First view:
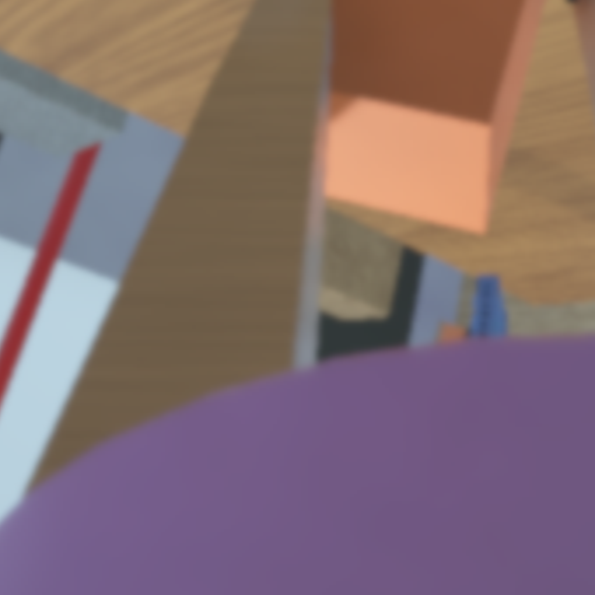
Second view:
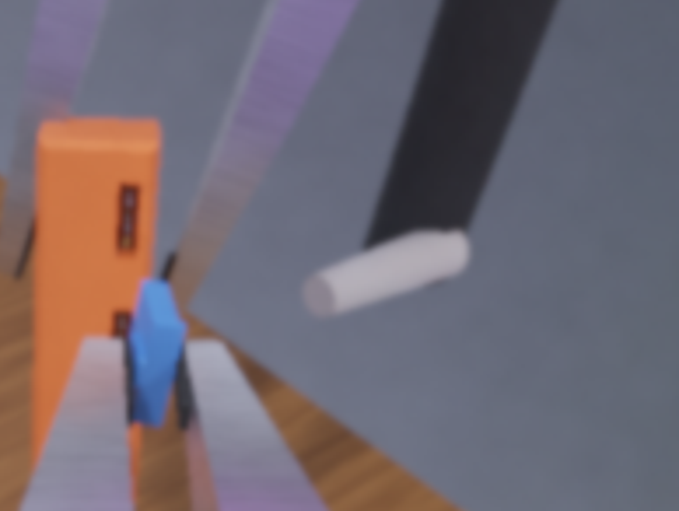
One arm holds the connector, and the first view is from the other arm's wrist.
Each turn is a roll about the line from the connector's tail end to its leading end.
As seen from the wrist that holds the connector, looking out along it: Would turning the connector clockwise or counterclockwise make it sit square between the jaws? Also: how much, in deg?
8.2° counterclockwise
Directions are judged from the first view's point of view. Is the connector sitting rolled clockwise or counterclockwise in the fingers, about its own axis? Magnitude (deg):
8.2° counterclockwise
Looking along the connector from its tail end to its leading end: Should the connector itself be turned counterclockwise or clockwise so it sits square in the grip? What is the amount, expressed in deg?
8.2° counterclockwise
